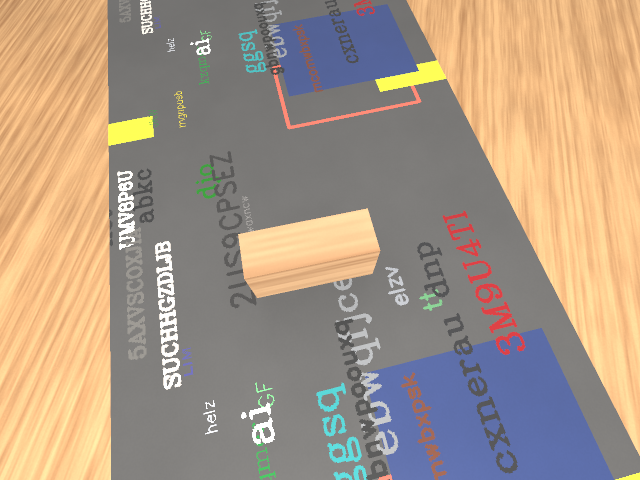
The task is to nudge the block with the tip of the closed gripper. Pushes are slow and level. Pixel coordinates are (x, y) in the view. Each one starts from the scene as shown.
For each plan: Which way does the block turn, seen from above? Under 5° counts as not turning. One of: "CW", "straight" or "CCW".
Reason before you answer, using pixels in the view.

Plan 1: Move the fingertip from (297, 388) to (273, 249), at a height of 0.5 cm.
Center of mass: (309, 255)
Looking along the push, its line passes 1.7 cm left of the center of mass.
Pushing on the left turns it clockwise.
Answer: CW

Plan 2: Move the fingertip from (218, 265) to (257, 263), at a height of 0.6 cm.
Center of mass: (309, 255)
The line of the push goes through the center of mass.
That leaves almost no lever to turn it.
Answer: straight
